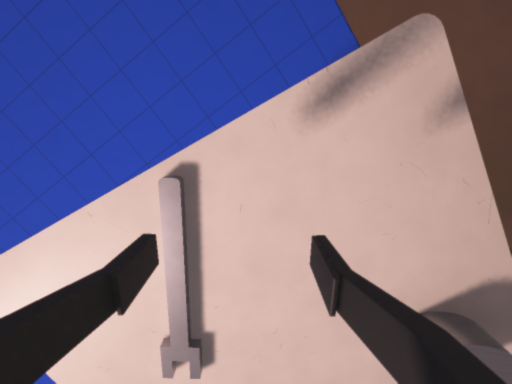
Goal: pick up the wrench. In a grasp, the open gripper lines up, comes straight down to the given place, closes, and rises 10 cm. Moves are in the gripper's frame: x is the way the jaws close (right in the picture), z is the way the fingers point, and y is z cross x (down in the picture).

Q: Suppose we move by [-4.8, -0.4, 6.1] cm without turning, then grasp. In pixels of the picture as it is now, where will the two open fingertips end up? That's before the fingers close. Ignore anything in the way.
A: [124, 202] and [228, 203]

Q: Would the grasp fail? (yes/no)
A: no

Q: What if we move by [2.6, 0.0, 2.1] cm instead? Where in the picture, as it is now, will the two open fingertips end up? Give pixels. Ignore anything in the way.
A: [215, 231] and [346, 232]

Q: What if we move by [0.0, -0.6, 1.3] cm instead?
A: [166, 227] and [305, 228]

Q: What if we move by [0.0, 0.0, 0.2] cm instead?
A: [159, 246] and [309, 248]

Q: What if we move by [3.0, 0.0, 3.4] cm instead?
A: [225, 222] and [345, 223]

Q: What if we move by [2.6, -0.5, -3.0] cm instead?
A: [195, 277] and [397, 278]

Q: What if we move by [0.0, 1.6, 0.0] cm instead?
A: [161, 276] and [308, 277]
